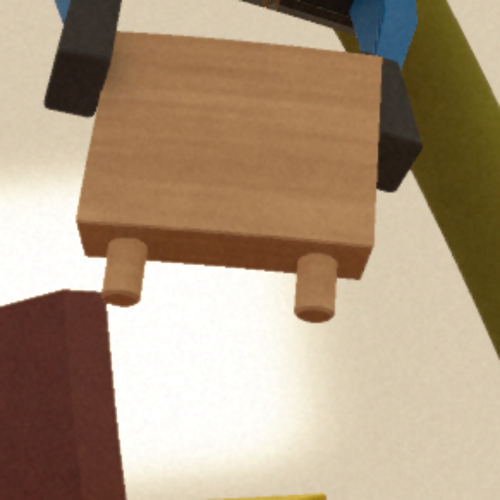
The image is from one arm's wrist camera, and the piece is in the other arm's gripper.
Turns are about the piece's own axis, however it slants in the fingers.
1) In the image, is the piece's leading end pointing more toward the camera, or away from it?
toward

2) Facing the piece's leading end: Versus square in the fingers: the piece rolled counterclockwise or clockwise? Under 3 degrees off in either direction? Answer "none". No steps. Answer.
counterclockwise

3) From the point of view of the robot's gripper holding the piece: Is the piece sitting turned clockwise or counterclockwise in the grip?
clockwise

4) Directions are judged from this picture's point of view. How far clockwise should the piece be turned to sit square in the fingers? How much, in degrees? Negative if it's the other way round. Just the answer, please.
16
